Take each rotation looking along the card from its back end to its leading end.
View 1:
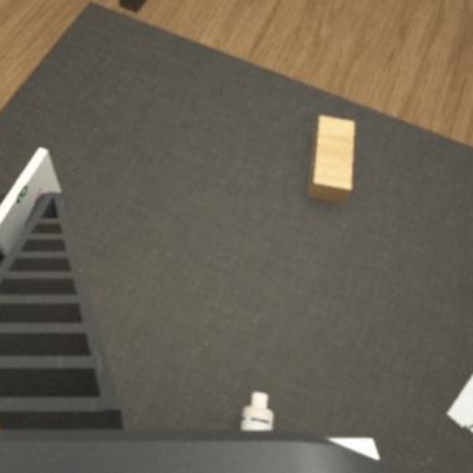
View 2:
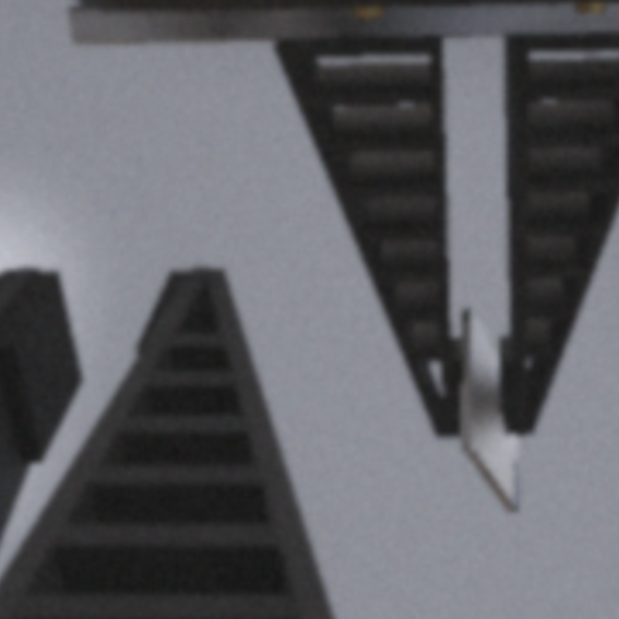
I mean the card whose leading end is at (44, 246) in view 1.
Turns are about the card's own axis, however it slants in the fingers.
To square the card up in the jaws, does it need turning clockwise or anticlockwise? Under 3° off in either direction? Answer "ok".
anticlockwise

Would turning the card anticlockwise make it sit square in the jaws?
yes
